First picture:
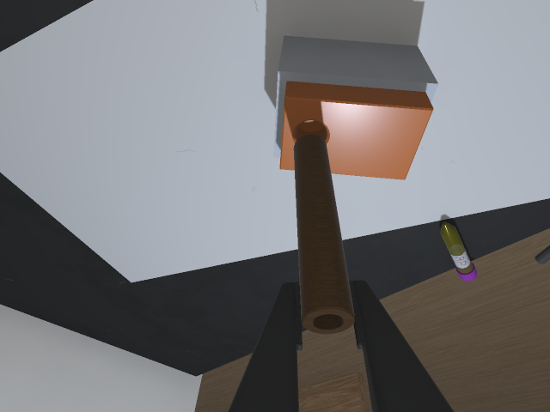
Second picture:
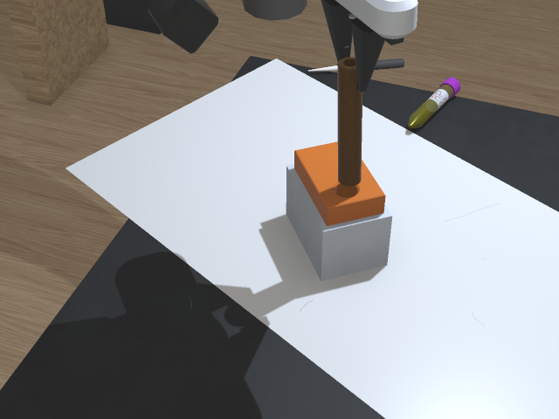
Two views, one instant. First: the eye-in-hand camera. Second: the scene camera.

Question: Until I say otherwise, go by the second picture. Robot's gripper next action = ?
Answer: Tilt the gripped part's rear end 2.5 degrees right and 2.9 degrees toward the camera, pivoting on its tip. Move the gripped part 2 mm left and 1 mm toward the camera. Then guide it straight in.
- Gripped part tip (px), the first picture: (310, 148)
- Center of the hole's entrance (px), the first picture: (311, 135)
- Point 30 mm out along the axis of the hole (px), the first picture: (310, 170)
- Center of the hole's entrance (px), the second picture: (346, 189)
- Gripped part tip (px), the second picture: (349, 179)
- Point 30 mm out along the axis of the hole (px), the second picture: (348, 157)
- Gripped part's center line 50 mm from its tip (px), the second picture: (349, 123)
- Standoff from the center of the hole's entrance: 9 mm
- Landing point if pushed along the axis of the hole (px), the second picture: (348, 188)
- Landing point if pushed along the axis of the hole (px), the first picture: (310, 138)
